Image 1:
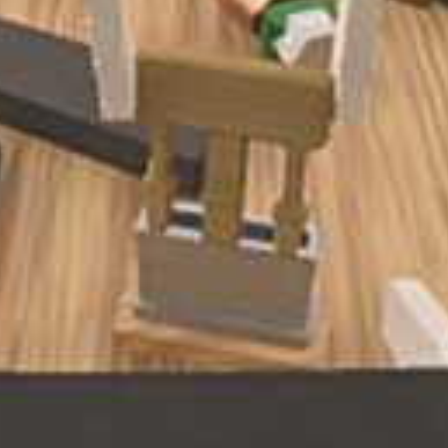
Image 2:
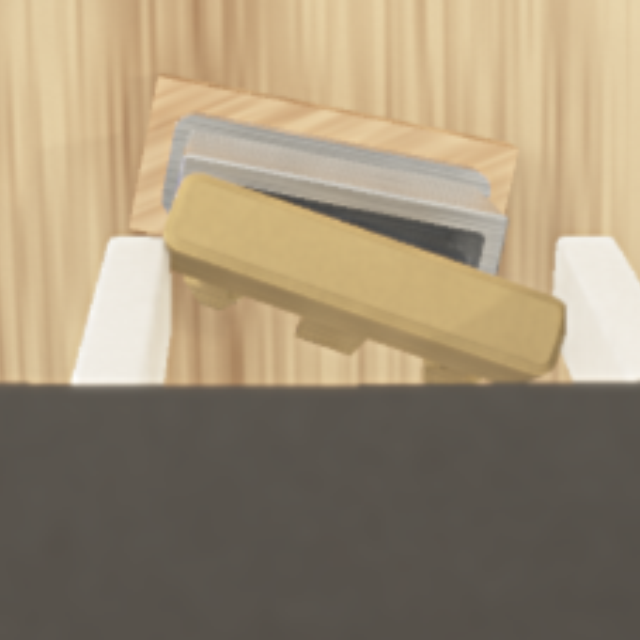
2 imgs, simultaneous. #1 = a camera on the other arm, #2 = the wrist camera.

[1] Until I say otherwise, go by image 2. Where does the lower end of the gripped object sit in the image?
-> x=328, y=327

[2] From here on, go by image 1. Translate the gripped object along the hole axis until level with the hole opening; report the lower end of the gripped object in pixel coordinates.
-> x=220, y=264

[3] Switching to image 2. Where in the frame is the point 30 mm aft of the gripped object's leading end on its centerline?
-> x=359, y=288

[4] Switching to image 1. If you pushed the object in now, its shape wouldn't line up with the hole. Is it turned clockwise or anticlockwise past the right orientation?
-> It's turned clockwise past it.

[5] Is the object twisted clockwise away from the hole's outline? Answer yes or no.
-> Yes

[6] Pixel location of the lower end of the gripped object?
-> x=221, y=242

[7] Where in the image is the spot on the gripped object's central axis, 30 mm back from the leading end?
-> x=231, y=105

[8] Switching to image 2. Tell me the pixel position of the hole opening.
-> x=340, y=227

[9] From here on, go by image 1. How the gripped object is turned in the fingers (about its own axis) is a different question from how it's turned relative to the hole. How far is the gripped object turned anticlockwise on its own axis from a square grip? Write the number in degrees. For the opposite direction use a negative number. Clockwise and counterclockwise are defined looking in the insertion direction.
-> -19

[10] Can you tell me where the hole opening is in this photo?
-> x=229, y=227

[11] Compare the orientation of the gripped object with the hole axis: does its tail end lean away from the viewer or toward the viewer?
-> away

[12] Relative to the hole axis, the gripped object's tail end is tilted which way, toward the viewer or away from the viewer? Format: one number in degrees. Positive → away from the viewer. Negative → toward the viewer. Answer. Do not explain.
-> 21

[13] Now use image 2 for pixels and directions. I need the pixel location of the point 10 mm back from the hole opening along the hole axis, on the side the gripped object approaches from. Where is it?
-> x=346, y=242

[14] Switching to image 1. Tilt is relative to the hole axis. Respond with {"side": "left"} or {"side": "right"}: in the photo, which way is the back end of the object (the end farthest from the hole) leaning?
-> {"side": "right"}

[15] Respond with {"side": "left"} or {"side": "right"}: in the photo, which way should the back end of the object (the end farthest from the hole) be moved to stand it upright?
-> {"side": "left"}

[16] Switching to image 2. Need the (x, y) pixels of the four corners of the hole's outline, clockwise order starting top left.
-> x=200, y=177, x=486, y=233, x=477, y=275, x=191, y=220

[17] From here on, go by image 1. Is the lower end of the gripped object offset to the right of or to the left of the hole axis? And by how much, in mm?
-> left, 1.5 mm

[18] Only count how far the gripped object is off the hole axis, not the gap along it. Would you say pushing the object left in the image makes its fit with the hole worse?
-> Yes

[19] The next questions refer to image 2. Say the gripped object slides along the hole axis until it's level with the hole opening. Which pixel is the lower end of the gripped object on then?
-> x=324, y=314

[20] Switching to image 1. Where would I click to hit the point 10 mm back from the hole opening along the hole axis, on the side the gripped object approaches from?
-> x=230, y=195

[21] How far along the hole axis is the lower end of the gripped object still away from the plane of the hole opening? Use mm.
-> 7.1 mm

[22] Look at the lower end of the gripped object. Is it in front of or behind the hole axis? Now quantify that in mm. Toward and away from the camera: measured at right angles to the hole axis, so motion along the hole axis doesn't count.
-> in front, 10.8 mm

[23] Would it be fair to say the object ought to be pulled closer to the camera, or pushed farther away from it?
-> pushed
